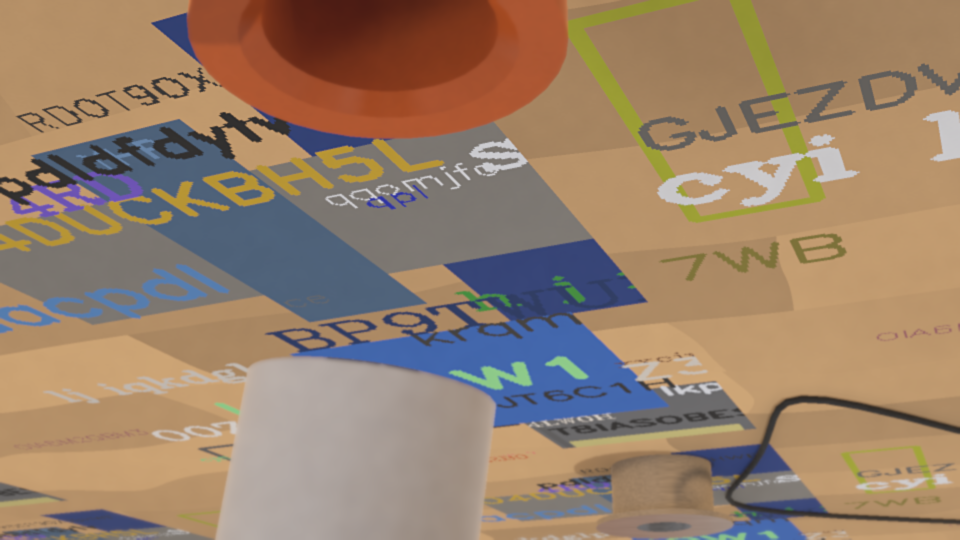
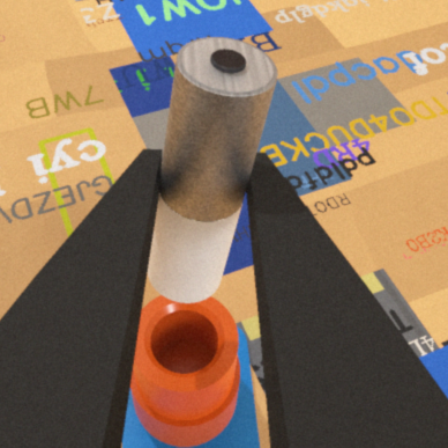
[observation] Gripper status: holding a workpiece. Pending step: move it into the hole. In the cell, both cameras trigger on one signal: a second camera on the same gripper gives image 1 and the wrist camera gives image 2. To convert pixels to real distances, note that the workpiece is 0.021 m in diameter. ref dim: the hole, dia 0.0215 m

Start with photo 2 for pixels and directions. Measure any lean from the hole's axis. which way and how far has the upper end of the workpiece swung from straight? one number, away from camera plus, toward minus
+5°
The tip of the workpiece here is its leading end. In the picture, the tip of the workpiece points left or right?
left
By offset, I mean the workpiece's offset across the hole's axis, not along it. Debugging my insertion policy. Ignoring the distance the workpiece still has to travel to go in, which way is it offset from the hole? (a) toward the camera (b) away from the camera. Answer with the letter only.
b
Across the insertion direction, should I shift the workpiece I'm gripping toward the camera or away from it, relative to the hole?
I should shift it toward the camera.
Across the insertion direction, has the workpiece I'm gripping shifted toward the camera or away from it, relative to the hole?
It has shifted away from the camera.
